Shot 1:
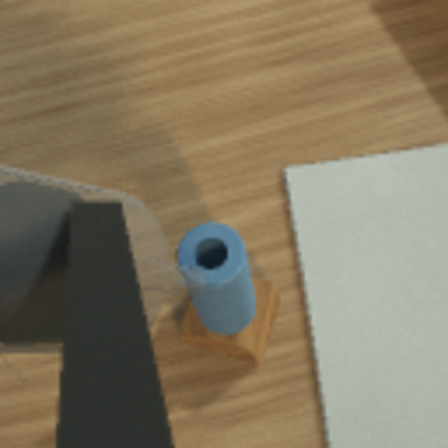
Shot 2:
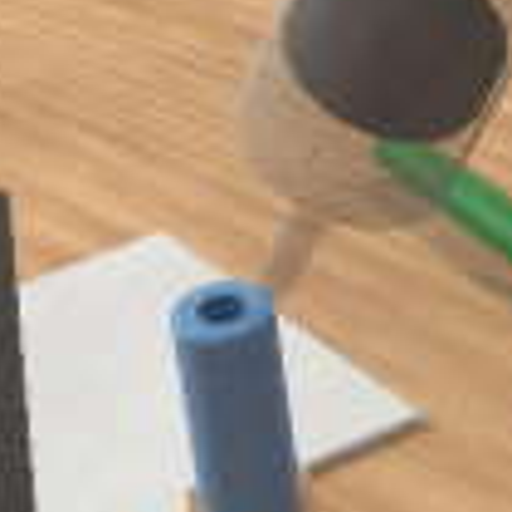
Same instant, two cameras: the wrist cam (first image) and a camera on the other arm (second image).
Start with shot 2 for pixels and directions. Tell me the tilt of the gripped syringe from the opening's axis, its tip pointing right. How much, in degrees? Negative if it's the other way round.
-22
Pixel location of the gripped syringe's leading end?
(273, 286)
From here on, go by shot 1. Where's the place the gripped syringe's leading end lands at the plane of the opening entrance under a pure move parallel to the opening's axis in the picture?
(196, 284)
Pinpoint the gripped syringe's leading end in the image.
(195, 280)
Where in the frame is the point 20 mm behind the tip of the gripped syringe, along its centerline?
(116, 273)
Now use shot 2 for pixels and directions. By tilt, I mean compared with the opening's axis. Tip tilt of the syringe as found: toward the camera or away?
As found, the tip is tilted 20° away from the camera.
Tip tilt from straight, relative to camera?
20° away from the camera.
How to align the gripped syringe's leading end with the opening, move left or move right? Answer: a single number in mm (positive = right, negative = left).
-5.6
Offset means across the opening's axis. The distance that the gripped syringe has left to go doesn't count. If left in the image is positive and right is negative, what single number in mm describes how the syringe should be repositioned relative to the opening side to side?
+5.6 mm
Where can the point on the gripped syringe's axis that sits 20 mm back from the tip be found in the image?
(335, 159)
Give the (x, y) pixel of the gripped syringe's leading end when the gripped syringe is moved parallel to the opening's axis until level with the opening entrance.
(275, 302)
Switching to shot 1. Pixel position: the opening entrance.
(210, 253)
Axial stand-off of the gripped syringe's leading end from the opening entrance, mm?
2.0 mm
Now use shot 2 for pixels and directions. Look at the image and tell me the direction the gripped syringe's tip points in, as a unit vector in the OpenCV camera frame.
[-0.24, 0.72, 0.65]
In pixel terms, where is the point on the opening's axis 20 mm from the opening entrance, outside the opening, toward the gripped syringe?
(196, 140)
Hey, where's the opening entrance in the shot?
(221, 308)
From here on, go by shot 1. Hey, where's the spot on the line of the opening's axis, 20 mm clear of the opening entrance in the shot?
(194, 200)
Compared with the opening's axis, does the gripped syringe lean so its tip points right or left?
right
